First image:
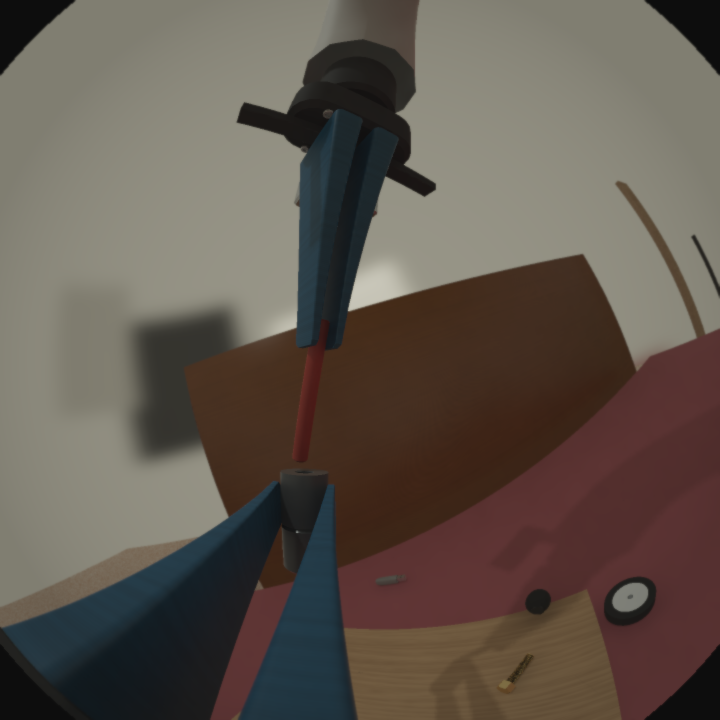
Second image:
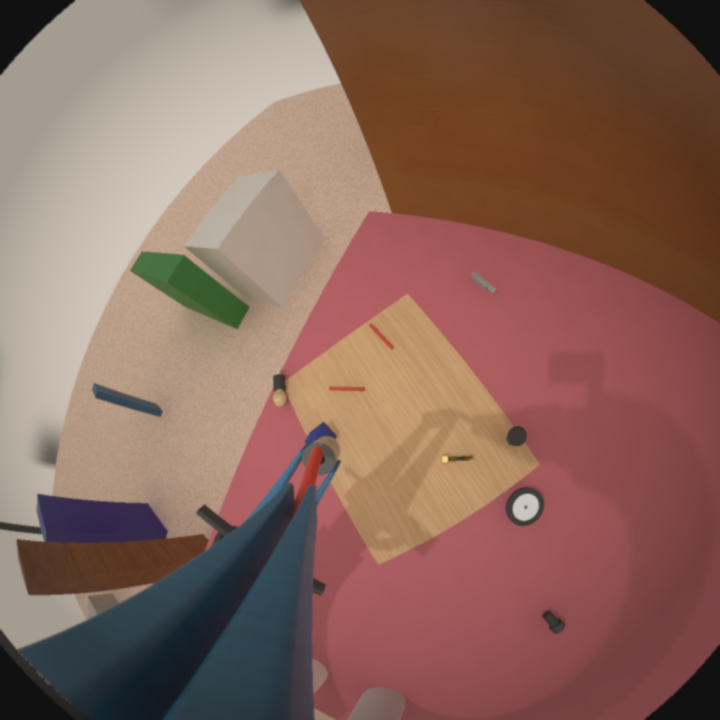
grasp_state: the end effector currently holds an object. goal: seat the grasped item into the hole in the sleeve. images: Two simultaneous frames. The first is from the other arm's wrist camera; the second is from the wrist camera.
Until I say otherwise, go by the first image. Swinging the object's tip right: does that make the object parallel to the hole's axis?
Yes
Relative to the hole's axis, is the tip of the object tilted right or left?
Left
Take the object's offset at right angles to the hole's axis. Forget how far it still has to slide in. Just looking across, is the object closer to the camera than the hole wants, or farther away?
farther away
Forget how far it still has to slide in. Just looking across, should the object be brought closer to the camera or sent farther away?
closer
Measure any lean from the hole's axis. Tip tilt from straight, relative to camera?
19° away from the camera.
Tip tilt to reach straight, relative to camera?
19° toward the camera.
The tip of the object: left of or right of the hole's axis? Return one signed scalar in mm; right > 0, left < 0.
-1.8
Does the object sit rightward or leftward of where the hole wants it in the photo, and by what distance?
Leftward, 1.8 mm
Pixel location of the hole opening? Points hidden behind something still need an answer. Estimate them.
(304,471)
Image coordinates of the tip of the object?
(299,459)
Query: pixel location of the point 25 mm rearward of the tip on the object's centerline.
(308,399)
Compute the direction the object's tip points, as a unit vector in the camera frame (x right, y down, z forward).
[-0.18, 0.98, 0.05]
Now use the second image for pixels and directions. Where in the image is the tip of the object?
(317,450)
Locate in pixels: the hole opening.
(318,459)
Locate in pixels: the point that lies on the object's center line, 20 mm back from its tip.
(311,470)
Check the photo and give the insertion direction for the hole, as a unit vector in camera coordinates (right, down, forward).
[0.00, 0.18, 0.98]
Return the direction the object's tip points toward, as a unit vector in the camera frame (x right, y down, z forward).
[0.00, -0.16, 0.99]
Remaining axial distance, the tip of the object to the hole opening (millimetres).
4.1 mm
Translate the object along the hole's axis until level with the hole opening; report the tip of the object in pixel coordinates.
(318,449)
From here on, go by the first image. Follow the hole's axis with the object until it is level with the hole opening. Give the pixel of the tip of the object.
(299,469)
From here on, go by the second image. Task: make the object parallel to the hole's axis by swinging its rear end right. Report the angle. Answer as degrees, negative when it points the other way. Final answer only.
0
